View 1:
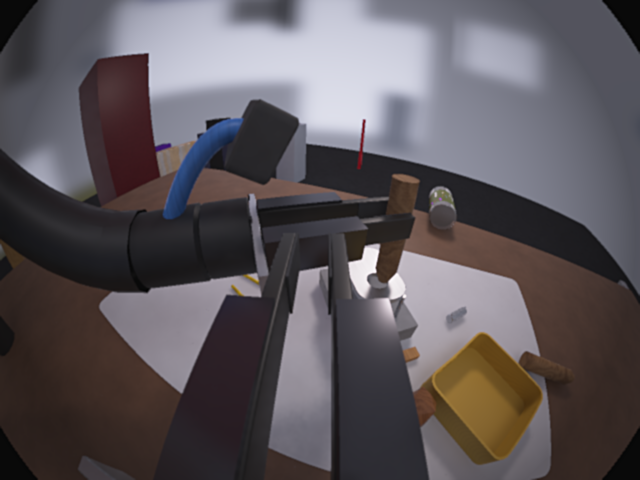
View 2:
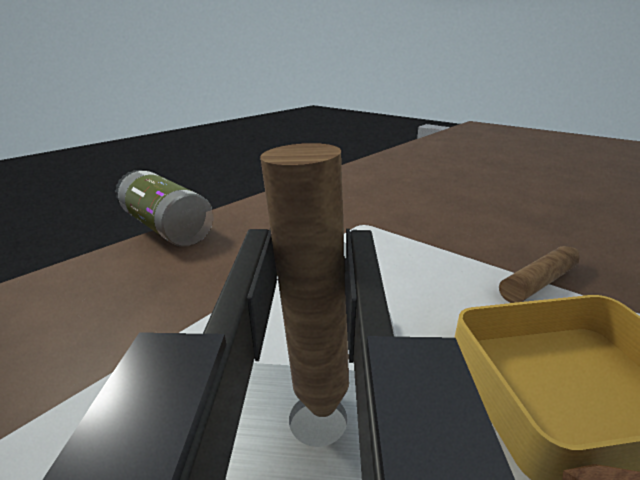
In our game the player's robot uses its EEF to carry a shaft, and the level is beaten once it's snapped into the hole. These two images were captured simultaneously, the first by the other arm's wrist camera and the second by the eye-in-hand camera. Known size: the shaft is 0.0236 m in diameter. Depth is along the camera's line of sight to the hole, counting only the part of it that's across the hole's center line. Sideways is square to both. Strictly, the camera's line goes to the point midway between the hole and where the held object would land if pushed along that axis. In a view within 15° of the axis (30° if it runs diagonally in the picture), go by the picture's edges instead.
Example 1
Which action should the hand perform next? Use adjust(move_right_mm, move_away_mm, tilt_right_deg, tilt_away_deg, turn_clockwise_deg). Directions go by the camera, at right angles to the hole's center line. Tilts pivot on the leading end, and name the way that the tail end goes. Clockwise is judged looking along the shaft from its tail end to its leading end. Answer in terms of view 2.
adjust(-2.2, -6.1, 2, -1, 0)

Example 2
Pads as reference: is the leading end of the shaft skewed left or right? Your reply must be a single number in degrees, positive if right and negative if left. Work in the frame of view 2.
3
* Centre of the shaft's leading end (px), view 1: (383, 279)
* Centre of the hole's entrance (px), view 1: (377, 280)
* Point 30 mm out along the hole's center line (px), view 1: (383, 257)
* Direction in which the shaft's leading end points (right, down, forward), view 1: [-0.04, 0.85, 0.52]
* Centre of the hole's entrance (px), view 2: (318, 418)
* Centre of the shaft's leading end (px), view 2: (322, 404)
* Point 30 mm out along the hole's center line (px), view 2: (316, 367)
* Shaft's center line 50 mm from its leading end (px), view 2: (315, 314)
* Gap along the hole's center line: 0.0 cm
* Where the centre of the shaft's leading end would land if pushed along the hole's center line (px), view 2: (322, 405)
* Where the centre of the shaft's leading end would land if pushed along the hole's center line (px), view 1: (383, 280)

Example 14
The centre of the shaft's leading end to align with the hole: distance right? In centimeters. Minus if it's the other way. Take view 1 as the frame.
-0.6

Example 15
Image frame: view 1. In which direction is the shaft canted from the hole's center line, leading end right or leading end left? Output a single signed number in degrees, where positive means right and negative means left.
1

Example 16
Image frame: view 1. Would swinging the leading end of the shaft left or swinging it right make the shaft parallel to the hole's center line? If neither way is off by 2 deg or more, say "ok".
ok
